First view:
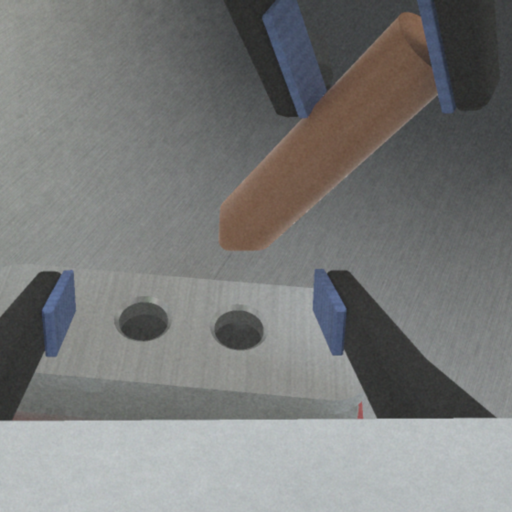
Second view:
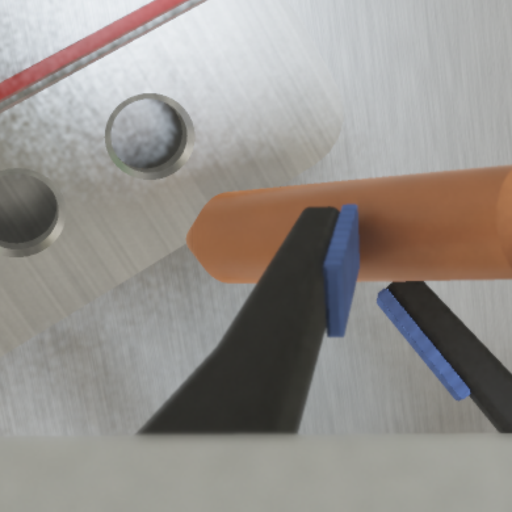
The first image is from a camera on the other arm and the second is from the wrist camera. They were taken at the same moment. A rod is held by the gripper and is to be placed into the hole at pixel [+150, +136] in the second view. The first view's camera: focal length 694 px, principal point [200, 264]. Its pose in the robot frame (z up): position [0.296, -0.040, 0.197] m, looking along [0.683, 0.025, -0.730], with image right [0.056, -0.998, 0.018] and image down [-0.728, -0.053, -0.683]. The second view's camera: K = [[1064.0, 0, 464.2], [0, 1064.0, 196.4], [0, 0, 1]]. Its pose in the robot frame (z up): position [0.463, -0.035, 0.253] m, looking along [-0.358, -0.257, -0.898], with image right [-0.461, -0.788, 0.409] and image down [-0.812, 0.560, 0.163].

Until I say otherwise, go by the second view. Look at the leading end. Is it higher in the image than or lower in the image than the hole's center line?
lower
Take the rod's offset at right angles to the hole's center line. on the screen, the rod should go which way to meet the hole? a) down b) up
b
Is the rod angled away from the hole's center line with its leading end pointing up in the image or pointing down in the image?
down
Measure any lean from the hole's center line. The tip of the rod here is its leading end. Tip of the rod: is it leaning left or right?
Left.
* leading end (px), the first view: [226, 243]
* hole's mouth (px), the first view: [239, 326]
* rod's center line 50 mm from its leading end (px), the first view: [365, 107]
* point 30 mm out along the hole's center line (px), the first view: [245, 257]
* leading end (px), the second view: [197, 239]
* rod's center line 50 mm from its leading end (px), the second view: [429, 226]
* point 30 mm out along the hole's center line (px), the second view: [175, 155]
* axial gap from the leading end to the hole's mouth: 45.6 mm
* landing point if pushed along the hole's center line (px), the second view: [156, 194]
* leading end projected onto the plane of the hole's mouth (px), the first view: [219, 354]
